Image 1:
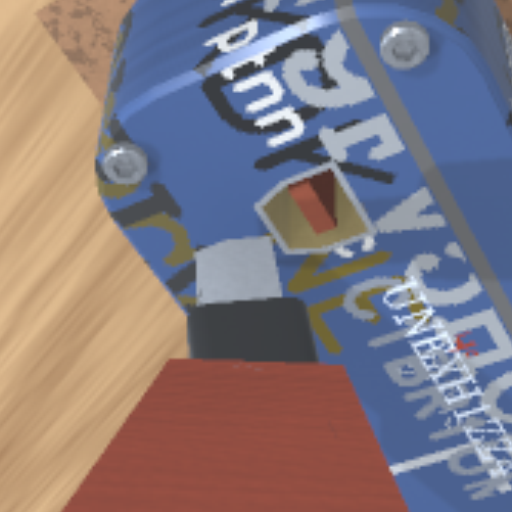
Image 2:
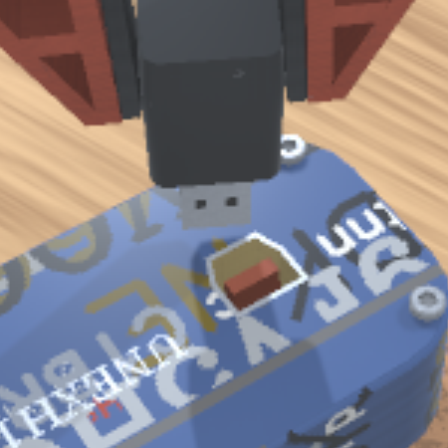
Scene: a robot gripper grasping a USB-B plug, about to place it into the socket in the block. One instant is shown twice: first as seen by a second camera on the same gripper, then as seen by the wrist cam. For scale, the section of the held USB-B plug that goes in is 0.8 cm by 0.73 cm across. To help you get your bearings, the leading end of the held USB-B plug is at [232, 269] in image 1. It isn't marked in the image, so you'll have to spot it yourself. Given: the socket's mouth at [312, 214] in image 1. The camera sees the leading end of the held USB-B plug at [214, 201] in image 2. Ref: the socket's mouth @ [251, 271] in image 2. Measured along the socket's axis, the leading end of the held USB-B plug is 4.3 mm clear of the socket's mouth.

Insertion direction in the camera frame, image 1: [0.06, -0.75, 0.66]
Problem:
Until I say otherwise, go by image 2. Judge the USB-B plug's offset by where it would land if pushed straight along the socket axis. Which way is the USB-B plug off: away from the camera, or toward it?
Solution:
away
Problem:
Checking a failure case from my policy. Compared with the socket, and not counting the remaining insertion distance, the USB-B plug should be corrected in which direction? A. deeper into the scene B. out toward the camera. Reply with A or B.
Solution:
B
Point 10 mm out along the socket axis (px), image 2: [247, 218]
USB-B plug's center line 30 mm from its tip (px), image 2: [209, 45]
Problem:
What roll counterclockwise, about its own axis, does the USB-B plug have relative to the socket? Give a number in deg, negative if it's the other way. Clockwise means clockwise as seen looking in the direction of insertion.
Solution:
-28
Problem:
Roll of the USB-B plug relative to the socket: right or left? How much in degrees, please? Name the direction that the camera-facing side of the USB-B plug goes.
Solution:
Left, 28 degrees
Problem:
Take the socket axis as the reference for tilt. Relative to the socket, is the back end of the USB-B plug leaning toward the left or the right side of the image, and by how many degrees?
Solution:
Toward the right side, 2 degrees
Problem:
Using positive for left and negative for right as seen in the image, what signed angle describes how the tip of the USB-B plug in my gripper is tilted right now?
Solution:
2°
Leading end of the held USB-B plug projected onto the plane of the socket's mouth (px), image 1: [234, 240]
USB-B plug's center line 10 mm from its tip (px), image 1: [244, 339]
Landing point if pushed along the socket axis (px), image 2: [216, 223]
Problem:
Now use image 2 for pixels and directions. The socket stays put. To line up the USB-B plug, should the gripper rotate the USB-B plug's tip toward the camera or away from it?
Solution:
Rotate the tip 9° toward the camera.
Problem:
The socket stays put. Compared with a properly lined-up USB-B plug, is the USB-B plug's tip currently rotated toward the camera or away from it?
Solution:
The tip is rotated 9° away from the camera.
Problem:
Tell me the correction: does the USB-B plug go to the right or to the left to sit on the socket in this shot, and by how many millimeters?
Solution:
To the right, 3.7 millimeters
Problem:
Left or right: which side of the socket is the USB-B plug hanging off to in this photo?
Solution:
left
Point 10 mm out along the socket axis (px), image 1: [312, 284]
